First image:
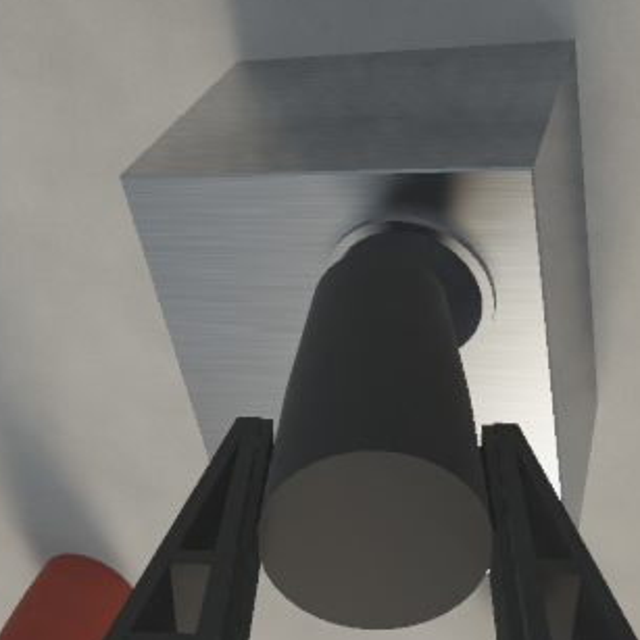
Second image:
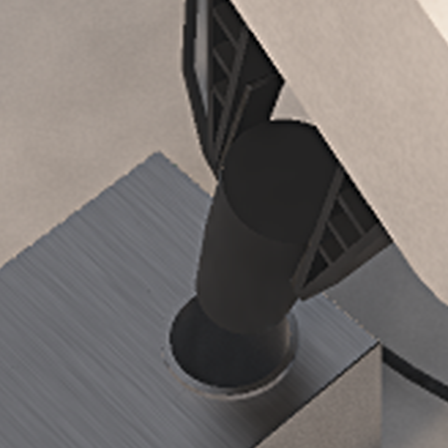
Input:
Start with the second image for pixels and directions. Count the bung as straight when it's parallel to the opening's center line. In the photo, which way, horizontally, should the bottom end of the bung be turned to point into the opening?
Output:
Right
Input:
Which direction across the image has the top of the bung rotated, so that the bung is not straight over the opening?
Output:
Right
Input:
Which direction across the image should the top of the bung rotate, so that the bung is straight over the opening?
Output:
Left
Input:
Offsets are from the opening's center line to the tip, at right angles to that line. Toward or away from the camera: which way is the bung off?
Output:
Away from the camera
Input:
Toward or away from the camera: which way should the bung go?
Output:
Toward the camera
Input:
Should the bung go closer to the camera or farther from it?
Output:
Closer
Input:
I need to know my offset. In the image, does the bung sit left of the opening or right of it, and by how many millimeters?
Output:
Right of it, 3.4 mm
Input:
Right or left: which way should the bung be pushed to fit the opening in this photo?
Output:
It should be pushed to the left.
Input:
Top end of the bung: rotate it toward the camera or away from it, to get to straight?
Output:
Away
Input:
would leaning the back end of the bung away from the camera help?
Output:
yes
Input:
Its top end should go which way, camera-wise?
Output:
Away from the camera.
